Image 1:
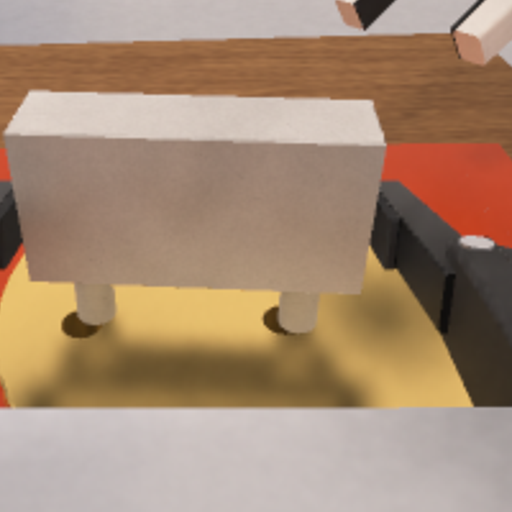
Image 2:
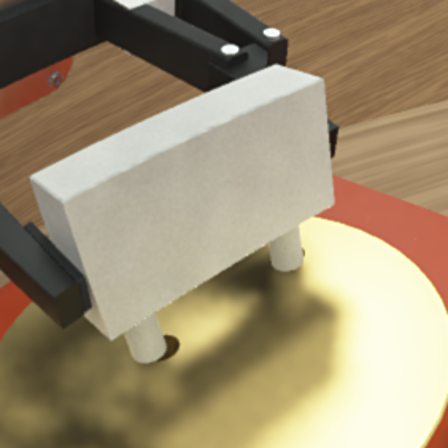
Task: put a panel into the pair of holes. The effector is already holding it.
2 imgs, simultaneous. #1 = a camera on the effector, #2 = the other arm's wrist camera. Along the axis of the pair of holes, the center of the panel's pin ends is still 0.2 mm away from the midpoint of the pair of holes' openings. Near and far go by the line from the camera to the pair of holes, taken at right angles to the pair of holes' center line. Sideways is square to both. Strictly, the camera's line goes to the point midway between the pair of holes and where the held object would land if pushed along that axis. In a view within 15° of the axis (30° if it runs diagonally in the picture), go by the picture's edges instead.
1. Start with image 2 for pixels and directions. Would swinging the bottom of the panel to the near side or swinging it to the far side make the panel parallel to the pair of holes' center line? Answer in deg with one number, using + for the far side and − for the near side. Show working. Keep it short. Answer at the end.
Bottom at (221, 305)
30 mm back along its center line: (197, 197)
If it were straight, that would be at (197, 197)
The difference has a component of 0.2 px to the far side
At about 2.25 px/mm, that's 0.2 / 2.25 = 0.1 mm
Its top leans asin(0.1 / 30) = 0° that way
=> 0
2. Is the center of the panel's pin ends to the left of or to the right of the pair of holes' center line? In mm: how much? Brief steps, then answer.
Bottom at (221, 305), pair of holes at (228, 298)
Gap along the axis ≈ 0.2 mm
Pushed straight in, it lands at (222, 305)
Its miss has a component of 7.6 px left
Scale that way ≈ 4.12 px/mm
Offset = 7.6 / 4.12 = 1.8 mm
=> 1.8 mm left
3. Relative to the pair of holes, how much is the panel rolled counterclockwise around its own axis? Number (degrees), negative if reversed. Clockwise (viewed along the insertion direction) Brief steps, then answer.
Across its bottom, its midline runs from (136, 361) to (299, 255)
Matched to the pair of holes, that would run from (141, 365) to (293, 253)
So it's rolled about 5° clockwise
=> -5
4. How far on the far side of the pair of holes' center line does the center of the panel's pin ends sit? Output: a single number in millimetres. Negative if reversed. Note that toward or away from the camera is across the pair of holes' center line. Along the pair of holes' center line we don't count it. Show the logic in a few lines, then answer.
Image 2: bottom at (221, 305), pair of holes at (228, 298)
Image 1: bottom at (196, 317), pair of holes at (183, 321)
Let g be the gap along the axis, d the offset away from image 2's camera, and s the offset to the right in image 2
s ≈ -1.8 mm
In image 2 it looks -1.3 mm out along the axis: 0.8 g + 0.61 d = -1.3
In image 1 it looks 0.8 mm out along the axis: 0.72 g - 0.57 d + 0.39 s = 0.8
Solving: g = 0.2 mm, d = -2.4 mm
=> -2.4
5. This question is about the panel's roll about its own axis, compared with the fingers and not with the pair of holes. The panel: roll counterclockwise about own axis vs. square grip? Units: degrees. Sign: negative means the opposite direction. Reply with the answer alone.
-4
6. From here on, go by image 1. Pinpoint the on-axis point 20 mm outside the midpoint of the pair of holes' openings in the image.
(182, 247)
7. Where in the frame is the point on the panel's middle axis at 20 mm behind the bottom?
(196, 243)
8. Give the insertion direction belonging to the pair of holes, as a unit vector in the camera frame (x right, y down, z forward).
[-0.01, 0.83, 0.56]
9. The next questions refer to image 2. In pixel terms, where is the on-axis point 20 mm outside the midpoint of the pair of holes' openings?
(212, 229)
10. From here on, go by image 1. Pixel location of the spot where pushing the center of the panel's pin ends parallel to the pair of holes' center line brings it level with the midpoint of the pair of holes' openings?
(196, 318)
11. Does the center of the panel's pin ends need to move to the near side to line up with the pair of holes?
Yes
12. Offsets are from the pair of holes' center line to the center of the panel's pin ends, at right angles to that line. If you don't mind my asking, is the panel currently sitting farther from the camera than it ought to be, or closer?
farther
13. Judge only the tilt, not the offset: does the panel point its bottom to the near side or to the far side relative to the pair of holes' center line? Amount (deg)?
0°
